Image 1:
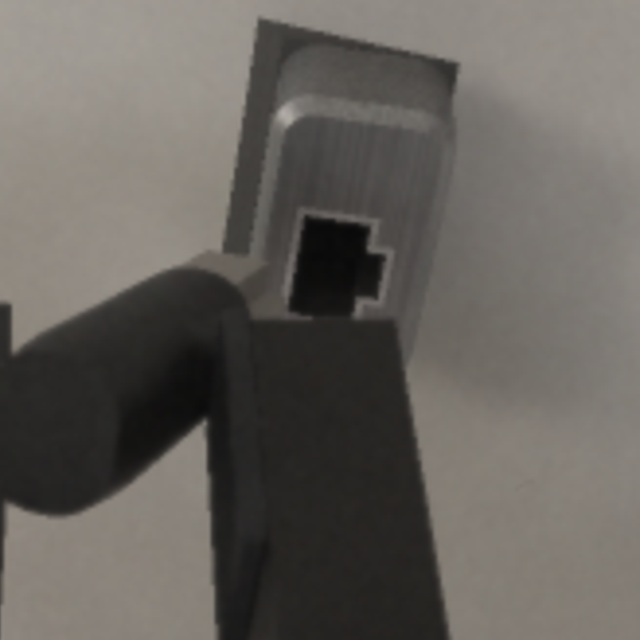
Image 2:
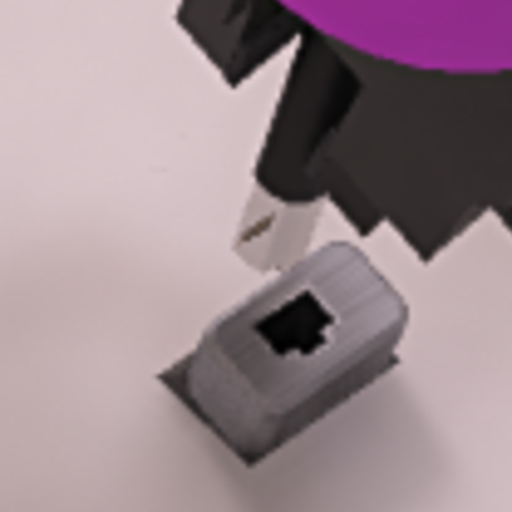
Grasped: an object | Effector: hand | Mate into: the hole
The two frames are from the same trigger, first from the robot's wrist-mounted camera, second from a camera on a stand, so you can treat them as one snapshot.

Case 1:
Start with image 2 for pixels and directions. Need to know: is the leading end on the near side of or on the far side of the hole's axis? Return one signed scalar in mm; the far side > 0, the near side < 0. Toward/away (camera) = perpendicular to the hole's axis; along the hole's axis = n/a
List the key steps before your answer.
Image 2: leading end at [267, 250], hole at [294, 323]
Image 1: leading end at [231, 310], hole at [328, 269]
Let g be the gap along the axis, d the offset away from image 2's camera, and s the offset to the right in image 2
s ≈ -8.5 mm
In image 2 it looks 9.0 mm out along the axis: 0.51 g + 0.86 d + 0.01 s = 9.0
In image 1 it looks 4.9 mm out along the axis: 0.48 g - 0.8 d - 0.36 s = 4.9
Solving: g = 10.8 mm, d = 4.2 mm
Answer: 4.2

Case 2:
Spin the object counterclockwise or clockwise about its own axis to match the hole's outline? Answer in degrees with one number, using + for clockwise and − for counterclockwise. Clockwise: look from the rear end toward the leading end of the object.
3

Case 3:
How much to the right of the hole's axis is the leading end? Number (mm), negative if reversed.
-8.5

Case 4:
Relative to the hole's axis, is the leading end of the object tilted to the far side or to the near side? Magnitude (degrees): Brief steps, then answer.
Leading end at [267, 250]
30 mm back along its center line: [319, 107]
If it were straight, that would be at [306, 156]
The difference has a component of 56.9 px to the far side
At about 5.3 px/mm, that's 56.9 / 5.3 = 10.7 mm
Its rear end leans asin(10.7 / 30) = 21° that way, so its leading end points to the near side
Answer: 21 deg to the near side
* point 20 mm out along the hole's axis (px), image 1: [319, 366]
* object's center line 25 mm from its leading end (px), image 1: [159, 359]
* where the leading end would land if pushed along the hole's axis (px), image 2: [254, 283]
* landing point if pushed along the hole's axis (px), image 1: [241, 260]
